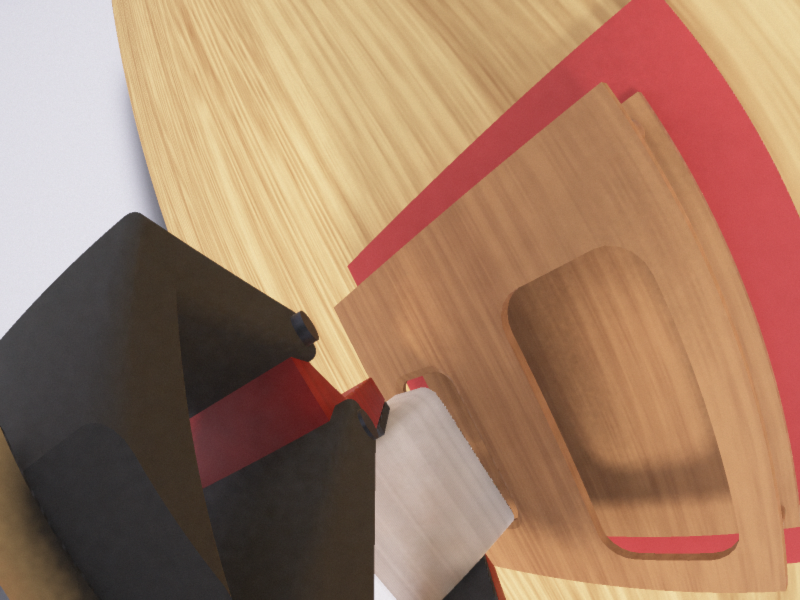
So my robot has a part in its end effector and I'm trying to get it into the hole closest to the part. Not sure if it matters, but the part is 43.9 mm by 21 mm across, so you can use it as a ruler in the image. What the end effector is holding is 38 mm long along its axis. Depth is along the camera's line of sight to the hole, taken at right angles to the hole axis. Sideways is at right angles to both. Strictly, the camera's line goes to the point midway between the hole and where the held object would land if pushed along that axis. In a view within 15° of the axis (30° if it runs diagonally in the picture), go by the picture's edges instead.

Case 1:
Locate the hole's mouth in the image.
(456, 454)
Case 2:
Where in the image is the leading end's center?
(453, 459)
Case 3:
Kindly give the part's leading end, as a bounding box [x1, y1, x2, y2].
[391, 385, 518, 519]
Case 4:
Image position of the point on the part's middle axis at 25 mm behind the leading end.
(385, 522)
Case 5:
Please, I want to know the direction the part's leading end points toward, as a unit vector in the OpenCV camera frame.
[0.69, -0.42, 0.59]
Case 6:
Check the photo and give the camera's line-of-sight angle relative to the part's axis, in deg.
62°
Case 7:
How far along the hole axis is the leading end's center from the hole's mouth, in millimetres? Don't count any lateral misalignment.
2.3 mm
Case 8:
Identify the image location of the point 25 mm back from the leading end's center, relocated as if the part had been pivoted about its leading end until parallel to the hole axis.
(379, 513)
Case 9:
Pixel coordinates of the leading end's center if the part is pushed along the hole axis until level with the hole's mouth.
(459, 454)
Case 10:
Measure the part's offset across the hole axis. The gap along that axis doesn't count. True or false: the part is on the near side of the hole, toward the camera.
True
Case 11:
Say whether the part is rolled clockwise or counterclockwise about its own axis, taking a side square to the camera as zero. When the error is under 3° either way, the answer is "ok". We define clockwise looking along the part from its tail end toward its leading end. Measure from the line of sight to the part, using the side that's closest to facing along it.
clockwise
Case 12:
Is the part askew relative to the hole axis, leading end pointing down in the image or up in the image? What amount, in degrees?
up, 5°
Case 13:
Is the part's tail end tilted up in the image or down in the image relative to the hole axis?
down
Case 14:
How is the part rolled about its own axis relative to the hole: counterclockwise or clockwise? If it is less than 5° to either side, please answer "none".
none
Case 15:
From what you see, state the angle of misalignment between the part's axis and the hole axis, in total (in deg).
6°
